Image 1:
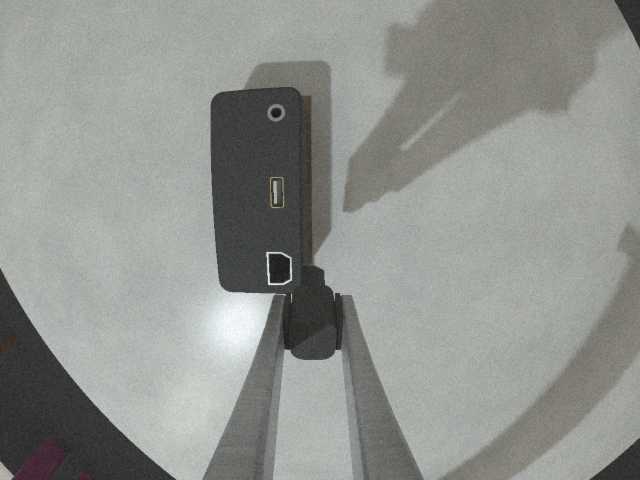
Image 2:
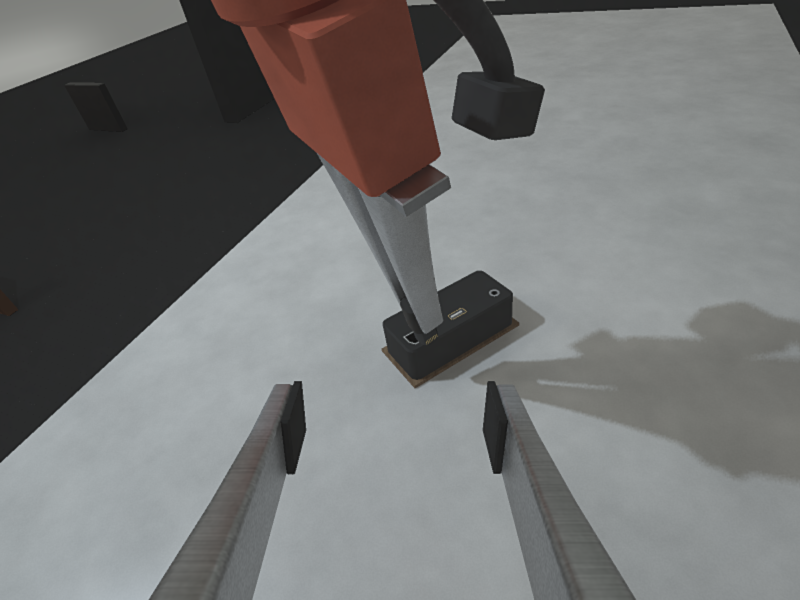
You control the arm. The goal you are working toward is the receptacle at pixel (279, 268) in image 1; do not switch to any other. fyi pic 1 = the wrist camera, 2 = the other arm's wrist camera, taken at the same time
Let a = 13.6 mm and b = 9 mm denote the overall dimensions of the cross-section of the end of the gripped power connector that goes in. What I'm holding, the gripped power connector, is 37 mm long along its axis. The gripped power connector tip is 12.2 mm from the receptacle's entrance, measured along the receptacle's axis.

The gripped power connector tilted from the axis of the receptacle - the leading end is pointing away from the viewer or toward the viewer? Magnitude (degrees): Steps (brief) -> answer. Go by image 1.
Leading end at (312, 279)
30 mm back along its center line: (312, 327)
If it were straight, that would be at (307, 312)
The difference has a component of 13.1 px away from the viewer
At about 2.68 px/mm, that's 13.1 / 2.68 = 4.9 mm
Its rear end leans asin(4.9 / 30) = 9° that way, so its leading end points toward the viewer
Answer: 9 deg toward
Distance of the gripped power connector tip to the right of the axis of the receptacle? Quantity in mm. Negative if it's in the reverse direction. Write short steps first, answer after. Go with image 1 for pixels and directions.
Leading end at (312, 279), receptacle at (279, 268)
Gap along the axis ≈ 12.2 mm
Pushed straight in, it lands at (314, 270)
Its miss has a component of 33.7 px to the right
Scale that way ≈ 2.23 px/mm
Offset = 33.7 / 2.23 = 15.1 mm
Answer: +15.1
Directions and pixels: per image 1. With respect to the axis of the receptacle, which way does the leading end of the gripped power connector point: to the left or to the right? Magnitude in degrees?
6 deg left
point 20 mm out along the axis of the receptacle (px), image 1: (271, 285)
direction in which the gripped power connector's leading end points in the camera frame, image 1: [-0.02, -0.41, 0.91]
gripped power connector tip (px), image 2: (428, 336)
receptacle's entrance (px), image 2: (417, 336)
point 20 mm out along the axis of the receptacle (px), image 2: (414, 315)
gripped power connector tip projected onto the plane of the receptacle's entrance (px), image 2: (430, 349)
